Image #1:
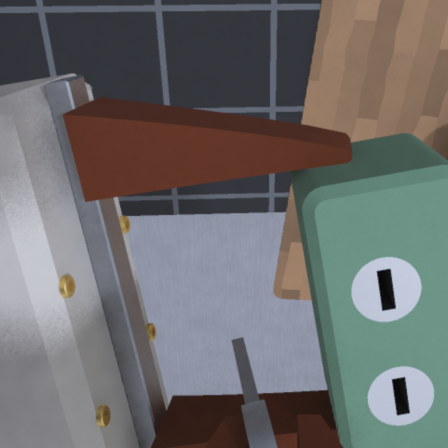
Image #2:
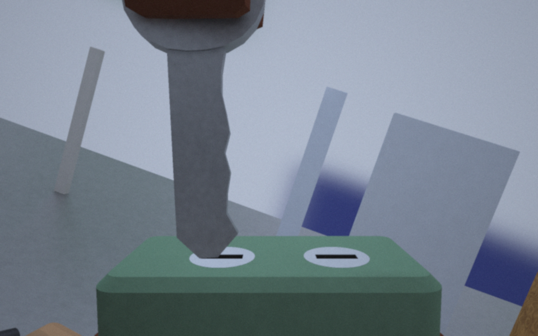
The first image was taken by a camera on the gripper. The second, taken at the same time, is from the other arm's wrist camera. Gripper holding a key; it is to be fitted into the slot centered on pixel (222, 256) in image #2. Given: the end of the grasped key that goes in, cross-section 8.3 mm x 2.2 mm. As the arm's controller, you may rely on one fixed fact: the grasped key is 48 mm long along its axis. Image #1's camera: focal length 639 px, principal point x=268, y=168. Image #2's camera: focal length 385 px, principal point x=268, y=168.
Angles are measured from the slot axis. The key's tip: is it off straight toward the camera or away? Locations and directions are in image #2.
Toward, by 7°.
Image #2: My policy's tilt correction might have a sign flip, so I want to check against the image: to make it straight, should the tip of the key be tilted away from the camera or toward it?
The tip should be tilted away from the camera.
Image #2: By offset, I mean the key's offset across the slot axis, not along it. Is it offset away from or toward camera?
Toward
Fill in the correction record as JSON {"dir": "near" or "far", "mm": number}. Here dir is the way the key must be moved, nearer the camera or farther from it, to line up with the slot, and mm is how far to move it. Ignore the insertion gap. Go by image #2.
{"dir": "far", "mm": 30.5}
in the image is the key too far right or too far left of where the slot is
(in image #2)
too far left
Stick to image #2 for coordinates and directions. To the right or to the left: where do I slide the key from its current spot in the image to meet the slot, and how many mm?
To the right, 2.2 mm
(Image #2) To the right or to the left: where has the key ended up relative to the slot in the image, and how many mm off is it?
To the left, 2.2 mm
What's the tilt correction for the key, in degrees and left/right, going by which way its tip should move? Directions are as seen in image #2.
2° left
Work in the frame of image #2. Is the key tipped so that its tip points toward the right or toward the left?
Its tip points toward the right.
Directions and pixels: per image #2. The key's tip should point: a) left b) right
a
